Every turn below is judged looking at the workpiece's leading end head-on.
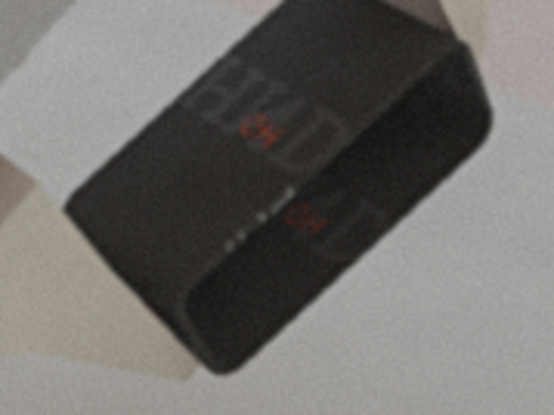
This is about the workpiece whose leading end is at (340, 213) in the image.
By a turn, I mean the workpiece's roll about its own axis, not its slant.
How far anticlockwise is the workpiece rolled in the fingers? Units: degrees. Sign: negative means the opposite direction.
-8
